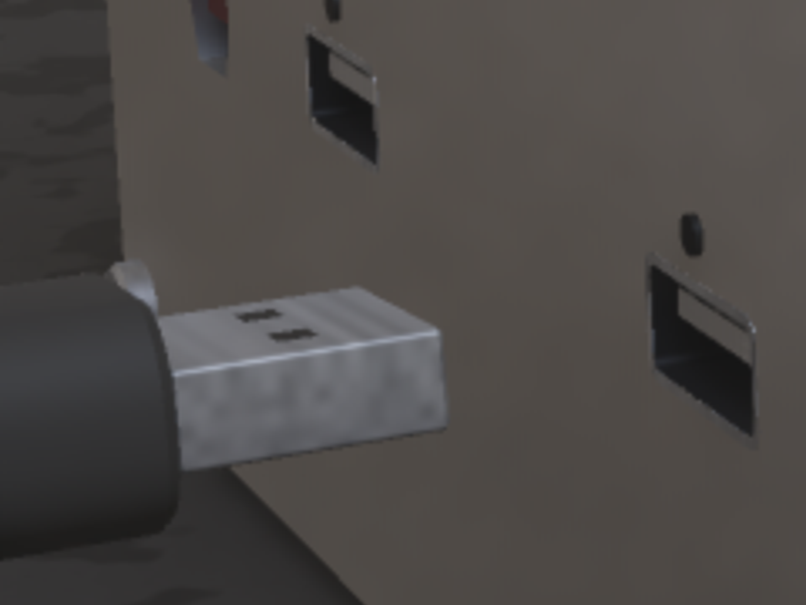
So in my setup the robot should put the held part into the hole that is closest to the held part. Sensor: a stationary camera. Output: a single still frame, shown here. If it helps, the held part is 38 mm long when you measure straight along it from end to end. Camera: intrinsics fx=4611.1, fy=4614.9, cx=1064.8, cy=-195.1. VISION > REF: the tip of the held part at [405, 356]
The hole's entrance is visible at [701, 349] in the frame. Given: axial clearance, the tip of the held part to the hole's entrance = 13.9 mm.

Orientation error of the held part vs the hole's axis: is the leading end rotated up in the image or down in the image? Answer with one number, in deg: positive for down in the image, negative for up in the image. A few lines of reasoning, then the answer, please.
Leading end at [405, 356]
10 mm back along its center line: [182, 391]
If it were straight, that would be at [182, 391]
The difference has a component of 0.0 px up in the image
At about 23.35 px/mm, that's 0.0 / 23.35 = 0.0 mm
Its back end leans asin(0.0 / 10) = 0° that way
So: 0
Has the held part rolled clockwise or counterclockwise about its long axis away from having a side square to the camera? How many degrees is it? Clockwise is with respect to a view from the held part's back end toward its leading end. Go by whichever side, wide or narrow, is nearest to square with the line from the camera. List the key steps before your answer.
Across its leading end, its midline runs from [401, 305] to [409, 406]
Square to the camera, that would run from [398, 305] to [413, 407]
So it's rolled about 12° clockwise
So: clockwise, 12°
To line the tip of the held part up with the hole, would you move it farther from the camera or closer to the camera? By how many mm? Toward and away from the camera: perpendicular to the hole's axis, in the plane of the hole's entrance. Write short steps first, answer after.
Leading end at [405, 356], hole at [701, 349]
Gap along the axis ≈ 13.9 mm
Pushed straight in, it lands at [700, 309]
Its miss has a component of 5.0 px closer to the camera
Scale that way ≈ 7.46 px/mm
Offset = 5.0 / 7.46 = 0.7 mm
So: farther, 0.7 mm
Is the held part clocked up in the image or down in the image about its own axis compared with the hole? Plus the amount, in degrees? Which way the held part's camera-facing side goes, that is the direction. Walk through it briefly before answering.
Across its leading end, its midline runs from [401, 305] to [409, 406]
Matched to the hole, that would run from [403, 306] to [408, 405]
So it's rolled about 5° up in the image
So: up, 5°
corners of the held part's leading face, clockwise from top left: [361, 285], [443, 327], [452, 431], [369, 383]
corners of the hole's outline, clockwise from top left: [649, 261], [750, 329], [755, 441], [654, 367]
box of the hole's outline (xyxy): [649, 261, 755, 441]
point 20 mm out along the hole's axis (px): [271, 419]
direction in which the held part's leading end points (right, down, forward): [0.90, -0.10, 0.42]
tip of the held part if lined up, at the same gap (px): [407, 397]
